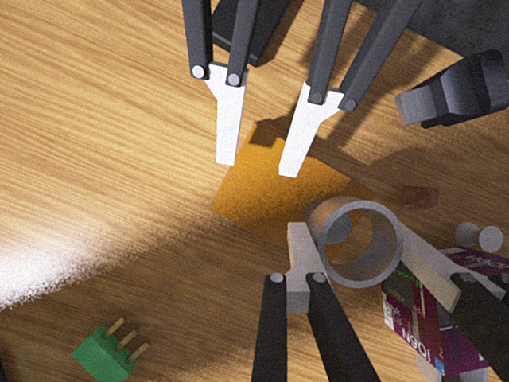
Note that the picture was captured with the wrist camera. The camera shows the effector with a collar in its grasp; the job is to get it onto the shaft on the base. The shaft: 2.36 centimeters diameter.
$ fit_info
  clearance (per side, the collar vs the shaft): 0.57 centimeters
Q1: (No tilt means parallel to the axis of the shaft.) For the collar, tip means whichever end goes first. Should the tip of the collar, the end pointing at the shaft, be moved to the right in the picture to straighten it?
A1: Yes
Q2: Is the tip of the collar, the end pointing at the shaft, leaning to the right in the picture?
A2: No
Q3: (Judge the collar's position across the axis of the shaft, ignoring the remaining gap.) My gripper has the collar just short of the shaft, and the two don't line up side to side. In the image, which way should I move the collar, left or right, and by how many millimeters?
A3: Left, 2.1 mm
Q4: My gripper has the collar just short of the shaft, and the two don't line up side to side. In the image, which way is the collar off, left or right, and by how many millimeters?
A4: Right, 2.1 mm
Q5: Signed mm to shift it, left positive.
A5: 2.1 mm
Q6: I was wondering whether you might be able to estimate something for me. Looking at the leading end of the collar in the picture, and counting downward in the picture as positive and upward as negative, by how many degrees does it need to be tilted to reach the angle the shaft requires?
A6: -5.0°
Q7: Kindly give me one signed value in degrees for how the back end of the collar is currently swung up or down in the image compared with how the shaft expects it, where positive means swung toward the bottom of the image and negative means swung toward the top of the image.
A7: -5.0°
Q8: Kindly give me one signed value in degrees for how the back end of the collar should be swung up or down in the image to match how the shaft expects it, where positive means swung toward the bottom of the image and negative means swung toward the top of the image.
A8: +5.0°
